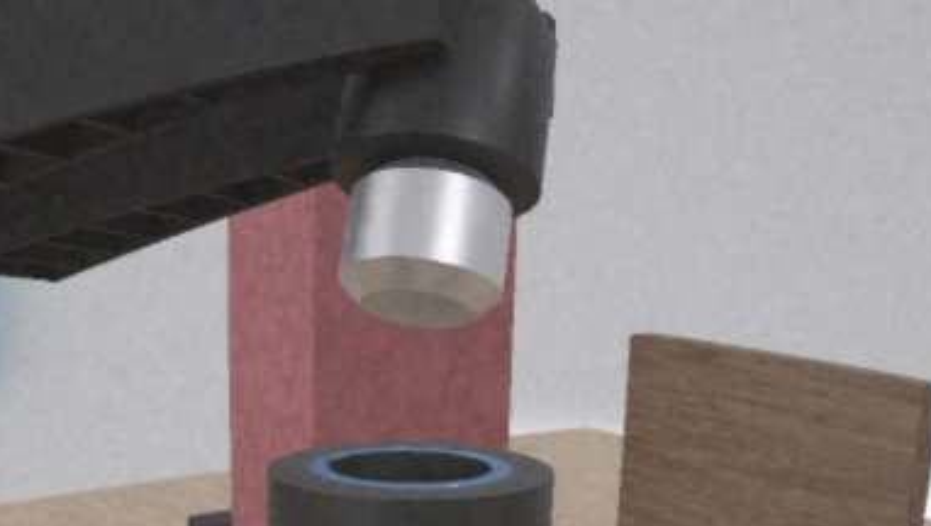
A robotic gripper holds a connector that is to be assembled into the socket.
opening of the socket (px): [410, 466]
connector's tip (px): [416, 310]
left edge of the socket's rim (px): [327, 465]
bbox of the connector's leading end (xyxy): [359, 289, 474, 328]
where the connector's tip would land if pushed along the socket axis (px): [413, 469]

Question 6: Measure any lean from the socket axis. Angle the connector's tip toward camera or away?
away

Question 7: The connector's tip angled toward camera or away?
toward

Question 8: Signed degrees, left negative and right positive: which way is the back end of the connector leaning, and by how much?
+7°

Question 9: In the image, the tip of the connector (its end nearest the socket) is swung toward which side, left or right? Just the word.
left
